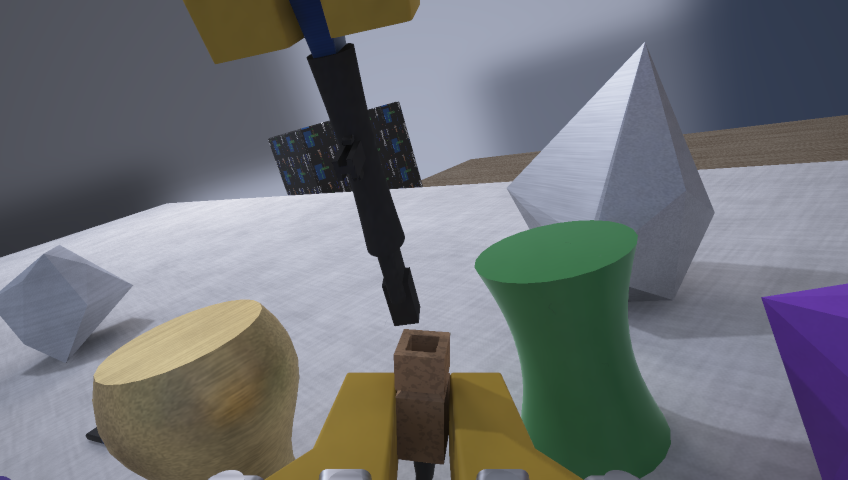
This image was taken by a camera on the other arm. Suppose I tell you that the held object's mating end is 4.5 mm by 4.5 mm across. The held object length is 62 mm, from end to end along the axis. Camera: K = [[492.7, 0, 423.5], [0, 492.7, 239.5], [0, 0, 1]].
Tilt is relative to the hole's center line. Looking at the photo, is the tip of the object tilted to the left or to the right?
To the right.
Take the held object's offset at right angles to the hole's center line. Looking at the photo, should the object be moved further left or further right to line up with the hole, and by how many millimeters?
Further right, 2.6 mm
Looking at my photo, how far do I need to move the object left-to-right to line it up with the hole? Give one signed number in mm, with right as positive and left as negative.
+2.6 mm
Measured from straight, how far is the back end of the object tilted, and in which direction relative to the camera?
10°, toward the camera
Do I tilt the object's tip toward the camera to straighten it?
Yes.
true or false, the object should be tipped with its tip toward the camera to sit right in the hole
true
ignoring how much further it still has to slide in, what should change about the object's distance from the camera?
make it closer
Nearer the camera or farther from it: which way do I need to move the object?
Nearer the camera.
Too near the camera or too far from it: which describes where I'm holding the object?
Too far from it.
